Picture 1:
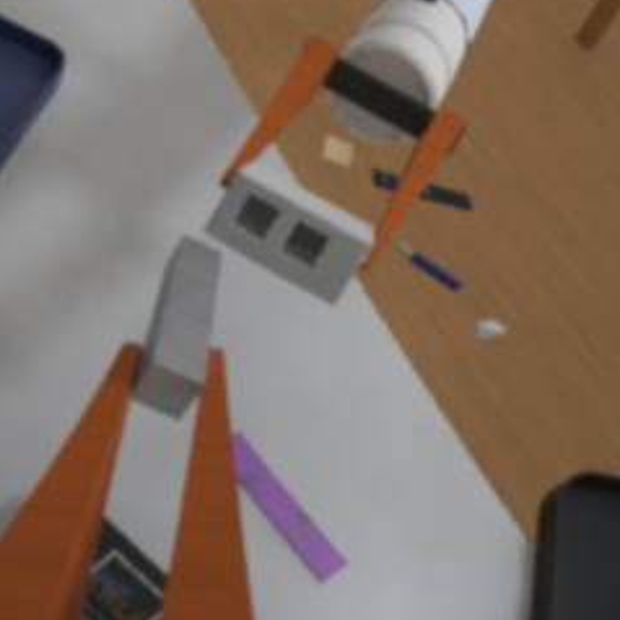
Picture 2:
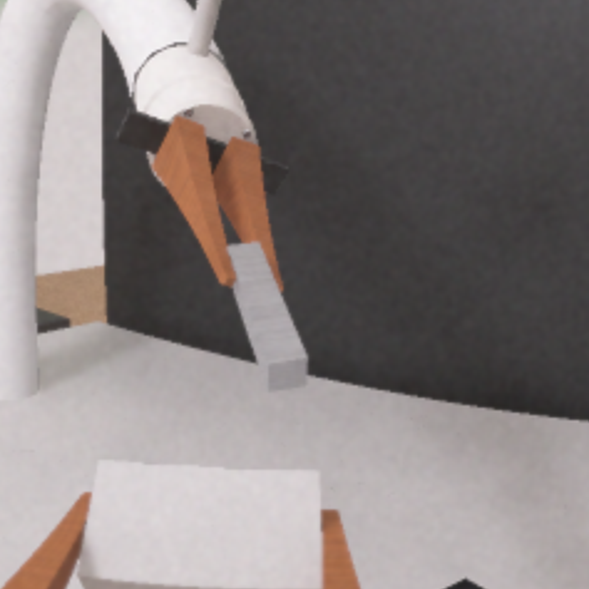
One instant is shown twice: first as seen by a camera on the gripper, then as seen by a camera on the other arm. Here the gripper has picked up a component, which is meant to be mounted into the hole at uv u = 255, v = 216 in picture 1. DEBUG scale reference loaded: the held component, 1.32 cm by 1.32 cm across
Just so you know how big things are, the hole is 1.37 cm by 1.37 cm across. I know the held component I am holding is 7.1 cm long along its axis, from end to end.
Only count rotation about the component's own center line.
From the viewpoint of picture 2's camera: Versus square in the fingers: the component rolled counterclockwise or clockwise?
Counterclockwise

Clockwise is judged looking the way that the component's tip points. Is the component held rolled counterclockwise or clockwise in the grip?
Clockwise

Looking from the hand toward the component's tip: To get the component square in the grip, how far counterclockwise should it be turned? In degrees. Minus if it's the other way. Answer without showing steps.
+27

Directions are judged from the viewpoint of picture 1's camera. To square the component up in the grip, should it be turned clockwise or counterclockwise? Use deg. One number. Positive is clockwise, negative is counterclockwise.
-27
